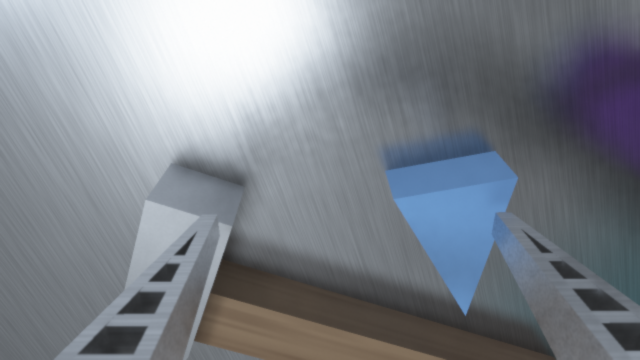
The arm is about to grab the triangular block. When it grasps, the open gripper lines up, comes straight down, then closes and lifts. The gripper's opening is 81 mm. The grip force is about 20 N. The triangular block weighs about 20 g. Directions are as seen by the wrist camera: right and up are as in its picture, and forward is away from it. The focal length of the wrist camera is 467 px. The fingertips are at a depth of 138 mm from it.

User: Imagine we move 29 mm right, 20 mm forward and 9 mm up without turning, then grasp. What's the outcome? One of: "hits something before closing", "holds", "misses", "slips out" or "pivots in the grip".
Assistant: holds

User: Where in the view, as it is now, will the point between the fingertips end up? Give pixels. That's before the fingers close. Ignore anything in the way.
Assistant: [437, 192]

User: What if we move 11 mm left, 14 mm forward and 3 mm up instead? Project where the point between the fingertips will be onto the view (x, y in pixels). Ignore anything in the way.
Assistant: [318, 212]

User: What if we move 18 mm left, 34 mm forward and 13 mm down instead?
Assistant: [299, 250]

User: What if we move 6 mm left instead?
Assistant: [334, 224]
